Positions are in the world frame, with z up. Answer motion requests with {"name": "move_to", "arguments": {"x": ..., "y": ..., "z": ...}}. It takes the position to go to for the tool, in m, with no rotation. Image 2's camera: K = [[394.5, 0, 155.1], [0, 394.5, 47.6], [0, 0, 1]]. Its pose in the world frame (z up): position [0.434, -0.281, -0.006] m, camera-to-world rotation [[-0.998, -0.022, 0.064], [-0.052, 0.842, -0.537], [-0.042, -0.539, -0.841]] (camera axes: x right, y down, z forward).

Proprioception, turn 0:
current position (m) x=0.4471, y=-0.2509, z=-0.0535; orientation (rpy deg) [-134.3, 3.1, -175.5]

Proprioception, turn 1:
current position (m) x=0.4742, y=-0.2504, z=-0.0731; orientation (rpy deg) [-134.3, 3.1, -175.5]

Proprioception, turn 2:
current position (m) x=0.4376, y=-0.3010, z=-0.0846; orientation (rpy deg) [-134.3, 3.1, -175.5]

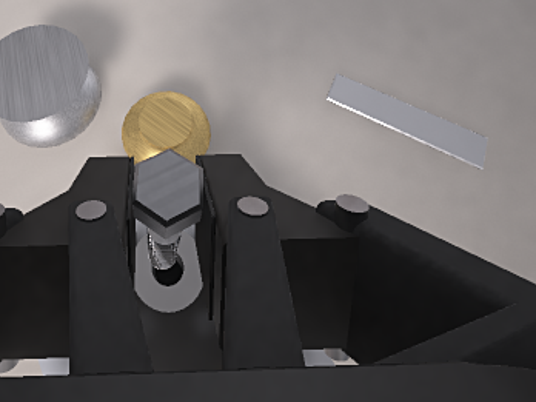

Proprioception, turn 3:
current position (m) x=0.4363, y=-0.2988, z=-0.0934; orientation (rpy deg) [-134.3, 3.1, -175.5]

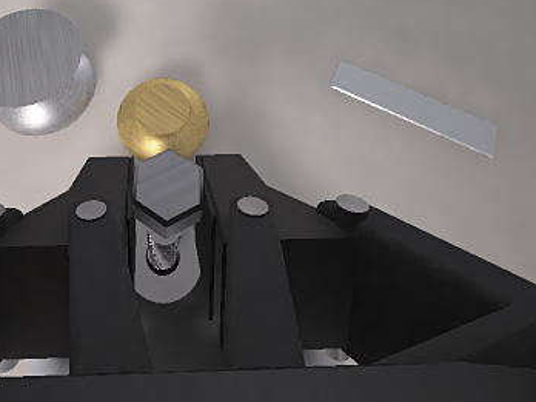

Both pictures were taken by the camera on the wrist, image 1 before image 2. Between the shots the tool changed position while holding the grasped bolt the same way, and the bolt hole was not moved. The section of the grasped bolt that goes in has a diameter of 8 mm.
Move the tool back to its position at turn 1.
{"name": "move_to", "arguments": {"x": 0.4742, "y": -0.2504, "z": -0.0731}}

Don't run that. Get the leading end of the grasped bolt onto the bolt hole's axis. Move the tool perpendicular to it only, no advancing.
{"name": "move_to", "arguments": {"x": 0.4363, "y": -0.2986, "z": -0.0934}}
